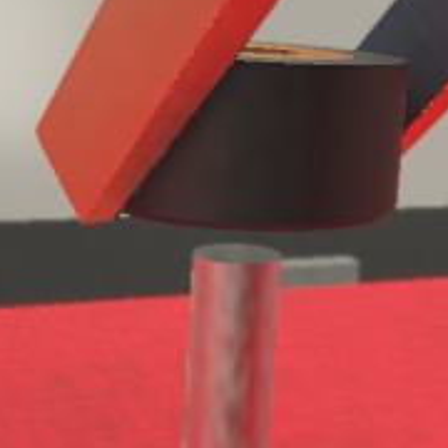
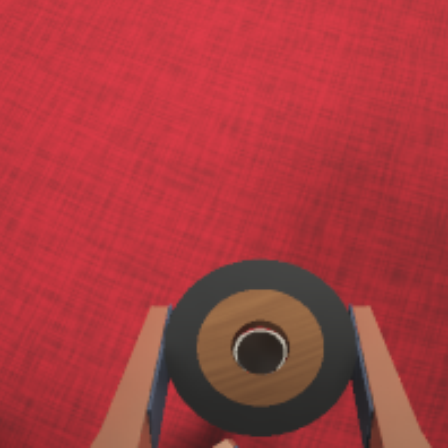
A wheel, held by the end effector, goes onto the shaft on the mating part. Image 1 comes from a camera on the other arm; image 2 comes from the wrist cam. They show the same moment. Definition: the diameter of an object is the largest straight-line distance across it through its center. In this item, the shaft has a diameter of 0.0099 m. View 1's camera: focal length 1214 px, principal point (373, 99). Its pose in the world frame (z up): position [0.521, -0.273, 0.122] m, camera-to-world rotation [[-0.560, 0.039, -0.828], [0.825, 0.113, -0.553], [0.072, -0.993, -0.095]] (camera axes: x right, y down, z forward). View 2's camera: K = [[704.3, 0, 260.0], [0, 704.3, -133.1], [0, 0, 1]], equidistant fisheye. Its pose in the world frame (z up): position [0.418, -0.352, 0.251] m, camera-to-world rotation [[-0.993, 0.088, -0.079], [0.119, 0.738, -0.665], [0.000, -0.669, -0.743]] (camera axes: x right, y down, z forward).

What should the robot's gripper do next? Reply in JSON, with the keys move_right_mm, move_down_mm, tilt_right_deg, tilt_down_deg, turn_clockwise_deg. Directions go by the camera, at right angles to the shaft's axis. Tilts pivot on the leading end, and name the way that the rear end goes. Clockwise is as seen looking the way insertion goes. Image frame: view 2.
{"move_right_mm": 0.0, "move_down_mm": 0.0, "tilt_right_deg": 0, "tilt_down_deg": 0, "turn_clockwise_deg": 0}
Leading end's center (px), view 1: (241, 199)
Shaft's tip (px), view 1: (237, 253)
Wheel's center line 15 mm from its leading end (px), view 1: (249, 65)
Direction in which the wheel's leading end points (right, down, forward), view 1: [-0.07, 0.99, 0.10]
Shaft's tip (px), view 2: (260, 352)
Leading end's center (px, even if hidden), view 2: (260, 351)
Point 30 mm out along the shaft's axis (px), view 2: (260, 345)
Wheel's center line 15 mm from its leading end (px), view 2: (260, 347)
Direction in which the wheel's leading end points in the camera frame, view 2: [0.00, 0.67, 0.74]
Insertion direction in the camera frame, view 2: [0.00, 0.67, 0.74]
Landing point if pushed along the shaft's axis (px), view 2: (260, 352)
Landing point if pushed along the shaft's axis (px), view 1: (237, 253)
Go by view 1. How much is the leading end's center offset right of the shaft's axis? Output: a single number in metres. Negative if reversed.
0.000
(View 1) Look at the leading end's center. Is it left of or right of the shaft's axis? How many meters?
0.000 m
